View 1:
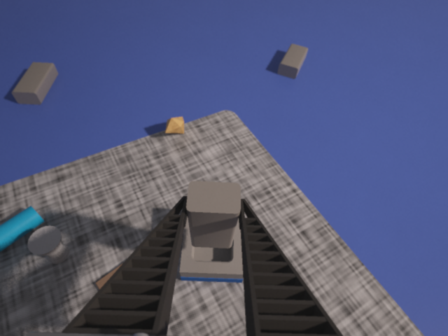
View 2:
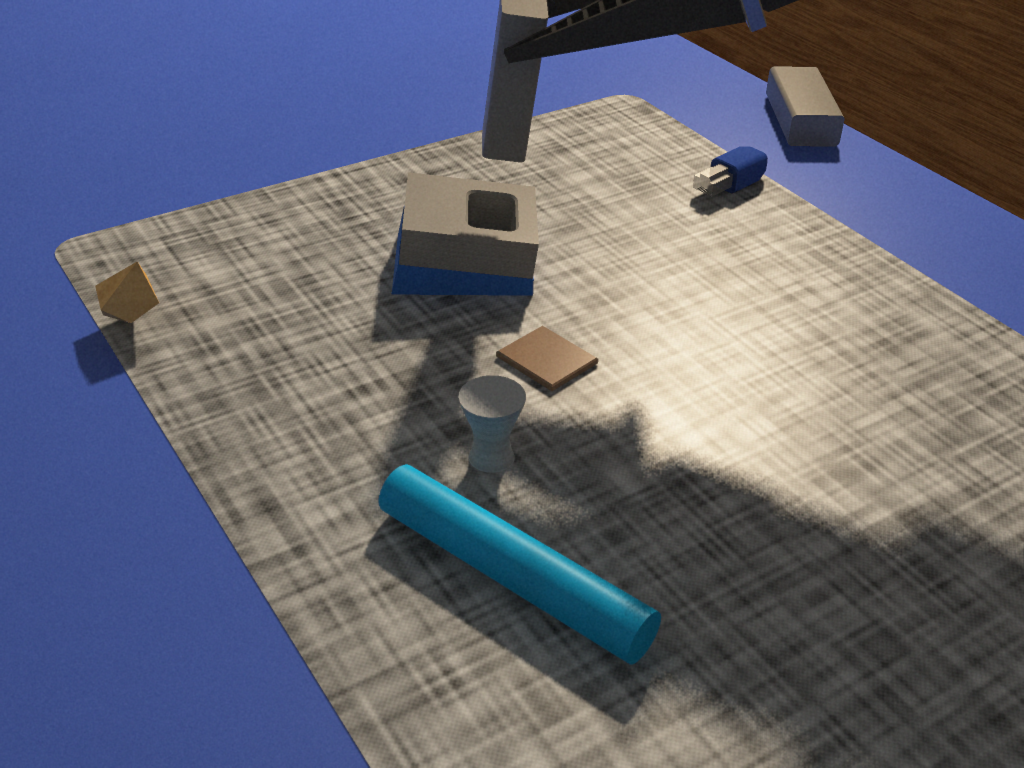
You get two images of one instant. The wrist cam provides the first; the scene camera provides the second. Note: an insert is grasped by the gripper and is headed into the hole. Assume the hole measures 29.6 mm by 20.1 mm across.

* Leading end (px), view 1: [212, 235]
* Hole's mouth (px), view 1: [212, 247]
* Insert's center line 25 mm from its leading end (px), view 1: [212, 221]
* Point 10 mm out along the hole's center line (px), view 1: [213, 243]
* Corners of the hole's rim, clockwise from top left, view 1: [194, 234], [232, 235], [232, 261], [192, 260]
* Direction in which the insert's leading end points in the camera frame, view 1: [-0.06, 0.51, 0.86]
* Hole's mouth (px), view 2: [492, 210]
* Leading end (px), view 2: [503, 144]
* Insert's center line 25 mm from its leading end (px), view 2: [511, 87]
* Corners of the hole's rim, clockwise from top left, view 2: [468, 189], [515, 195], [516, 231], [467, 225]
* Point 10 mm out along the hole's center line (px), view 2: [495, 189]
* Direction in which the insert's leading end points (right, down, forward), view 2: [-0.14, 0.78, 0.61]
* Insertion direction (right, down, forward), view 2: [-0.14, 0.78, 0.61]
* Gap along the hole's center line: 30.9 mm
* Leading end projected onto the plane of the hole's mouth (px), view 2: [493, 211]
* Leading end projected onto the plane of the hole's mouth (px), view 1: [211, 248]
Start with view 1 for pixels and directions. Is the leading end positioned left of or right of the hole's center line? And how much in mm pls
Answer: 1.1 mm left
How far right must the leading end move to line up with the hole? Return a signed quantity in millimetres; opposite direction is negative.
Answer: +1.1
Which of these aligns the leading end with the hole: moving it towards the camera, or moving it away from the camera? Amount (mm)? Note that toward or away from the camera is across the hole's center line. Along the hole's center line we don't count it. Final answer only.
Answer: 0.6 mm away
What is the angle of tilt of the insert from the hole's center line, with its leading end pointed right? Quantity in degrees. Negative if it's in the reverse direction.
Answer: 0
